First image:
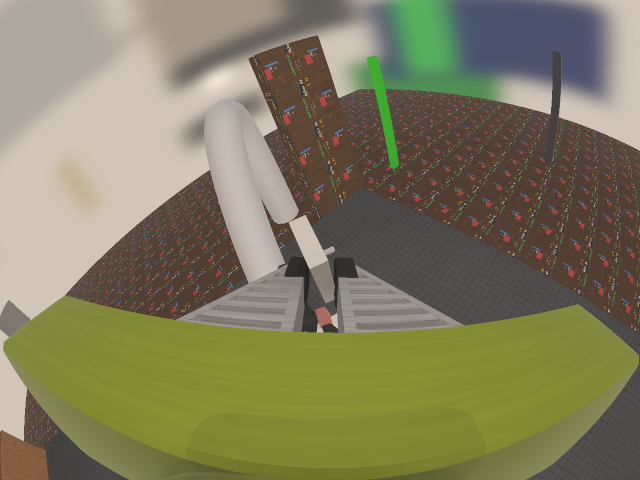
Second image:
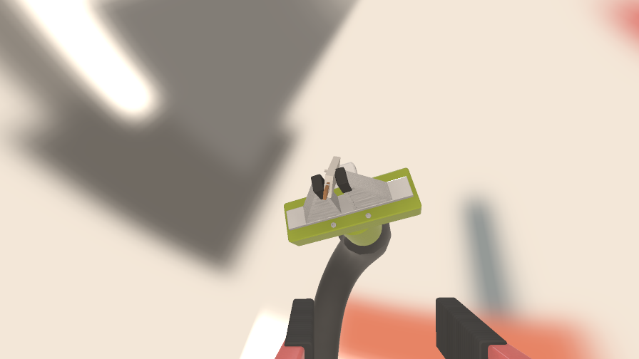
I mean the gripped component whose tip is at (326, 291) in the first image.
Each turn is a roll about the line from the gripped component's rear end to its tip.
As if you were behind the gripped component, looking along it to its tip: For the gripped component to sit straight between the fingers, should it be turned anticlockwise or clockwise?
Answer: clockwise

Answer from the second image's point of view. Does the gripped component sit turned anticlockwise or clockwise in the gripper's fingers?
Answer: clockwise

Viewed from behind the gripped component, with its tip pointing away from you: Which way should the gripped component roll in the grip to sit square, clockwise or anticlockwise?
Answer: clockwise

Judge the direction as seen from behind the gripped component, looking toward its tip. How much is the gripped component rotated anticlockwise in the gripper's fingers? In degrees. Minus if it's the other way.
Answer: 25

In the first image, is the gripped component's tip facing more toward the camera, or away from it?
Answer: away
